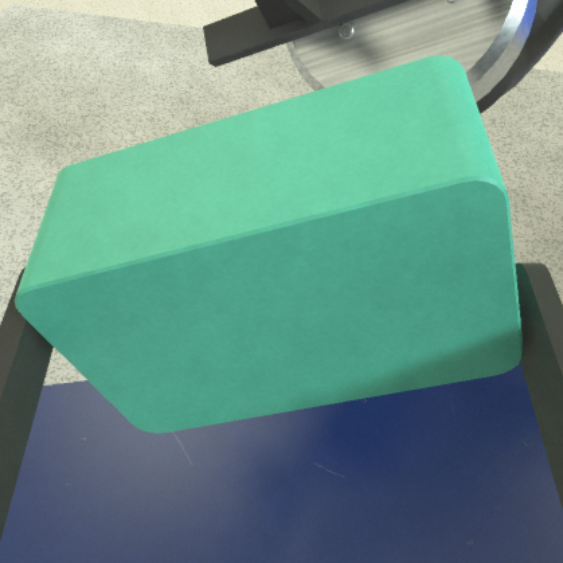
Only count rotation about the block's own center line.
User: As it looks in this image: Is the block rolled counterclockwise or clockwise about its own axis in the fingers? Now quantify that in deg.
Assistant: Counterclockwise, 18 degrees
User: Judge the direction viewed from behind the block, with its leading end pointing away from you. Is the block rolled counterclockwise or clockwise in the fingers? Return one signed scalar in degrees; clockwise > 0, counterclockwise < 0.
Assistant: -18
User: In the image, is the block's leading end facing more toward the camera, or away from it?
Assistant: Away
